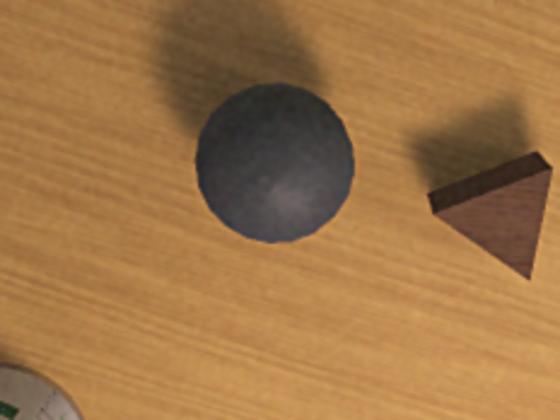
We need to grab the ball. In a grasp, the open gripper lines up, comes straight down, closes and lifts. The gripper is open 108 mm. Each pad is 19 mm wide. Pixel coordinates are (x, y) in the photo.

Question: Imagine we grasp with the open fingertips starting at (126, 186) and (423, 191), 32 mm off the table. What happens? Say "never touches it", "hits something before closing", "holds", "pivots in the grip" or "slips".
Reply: holds
